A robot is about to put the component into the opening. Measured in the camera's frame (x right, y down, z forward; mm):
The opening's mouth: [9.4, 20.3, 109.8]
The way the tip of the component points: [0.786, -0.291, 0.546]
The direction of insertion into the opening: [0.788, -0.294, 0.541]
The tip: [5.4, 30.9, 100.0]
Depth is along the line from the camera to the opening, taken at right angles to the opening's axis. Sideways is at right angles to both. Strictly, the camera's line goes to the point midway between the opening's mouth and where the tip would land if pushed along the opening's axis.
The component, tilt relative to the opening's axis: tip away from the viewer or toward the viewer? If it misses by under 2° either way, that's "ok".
ok
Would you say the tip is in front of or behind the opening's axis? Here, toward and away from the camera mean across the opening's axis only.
in front
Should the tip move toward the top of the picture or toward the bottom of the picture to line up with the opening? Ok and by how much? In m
up, 0.0094 m
